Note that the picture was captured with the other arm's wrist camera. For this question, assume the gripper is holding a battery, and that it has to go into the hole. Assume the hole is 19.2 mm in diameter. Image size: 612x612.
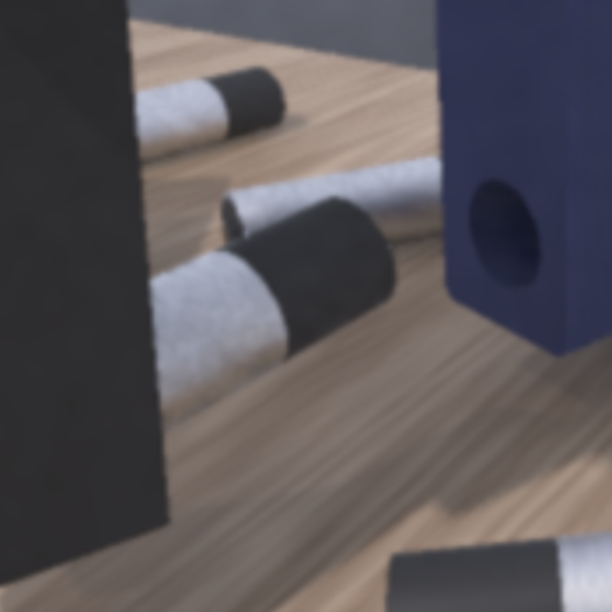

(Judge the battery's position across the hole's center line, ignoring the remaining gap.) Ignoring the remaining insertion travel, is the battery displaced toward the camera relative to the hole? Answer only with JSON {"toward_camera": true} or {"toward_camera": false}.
{"toward_camera": false}

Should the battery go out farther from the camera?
No

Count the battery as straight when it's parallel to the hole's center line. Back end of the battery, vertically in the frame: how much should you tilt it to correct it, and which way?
10°, up

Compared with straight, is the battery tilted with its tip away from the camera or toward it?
It's tilted with its tip away from the camera.

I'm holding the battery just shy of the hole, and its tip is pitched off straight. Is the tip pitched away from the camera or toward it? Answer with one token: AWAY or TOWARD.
AWAY

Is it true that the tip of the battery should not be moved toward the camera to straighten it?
No

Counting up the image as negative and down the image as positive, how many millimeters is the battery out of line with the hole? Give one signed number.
-4.5 mm
